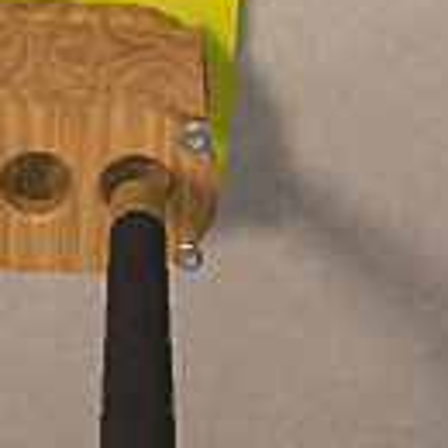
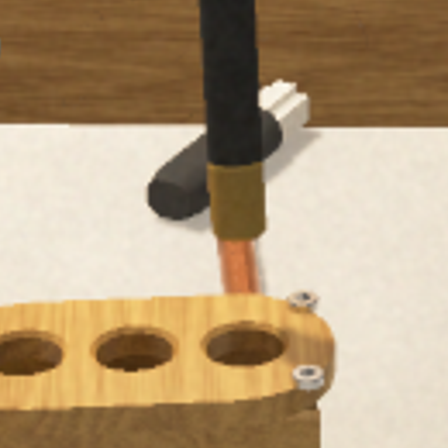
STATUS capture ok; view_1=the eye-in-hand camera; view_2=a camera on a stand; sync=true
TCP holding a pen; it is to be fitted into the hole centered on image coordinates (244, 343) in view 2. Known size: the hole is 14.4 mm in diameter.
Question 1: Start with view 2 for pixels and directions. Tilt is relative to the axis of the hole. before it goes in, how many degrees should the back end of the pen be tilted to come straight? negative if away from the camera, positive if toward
+14°

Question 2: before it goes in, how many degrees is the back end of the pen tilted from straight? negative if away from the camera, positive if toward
-14°

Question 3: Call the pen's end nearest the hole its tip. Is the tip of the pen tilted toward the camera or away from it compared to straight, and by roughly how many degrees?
Toward the camera, 14°

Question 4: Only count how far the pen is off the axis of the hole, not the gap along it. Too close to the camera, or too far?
Too far.
